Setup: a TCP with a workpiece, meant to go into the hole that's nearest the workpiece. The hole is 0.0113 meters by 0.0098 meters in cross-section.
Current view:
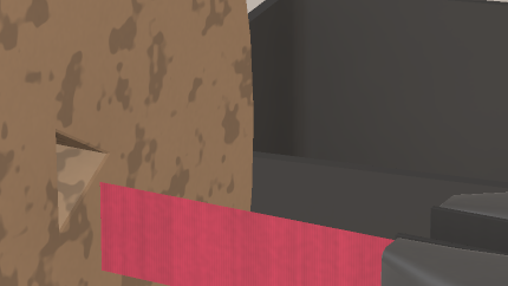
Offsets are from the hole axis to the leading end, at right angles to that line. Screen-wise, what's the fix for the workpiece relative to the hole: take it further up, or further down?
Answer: Take it further up on the screen.
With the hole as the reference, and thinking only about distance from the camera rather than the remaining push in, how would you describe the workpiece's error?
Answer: Closer to the camera than the target
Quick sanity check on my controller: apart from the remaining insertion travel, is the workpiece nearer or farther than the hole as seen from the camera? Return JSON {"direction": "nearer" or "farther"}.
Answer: {"direction": "nearer"}
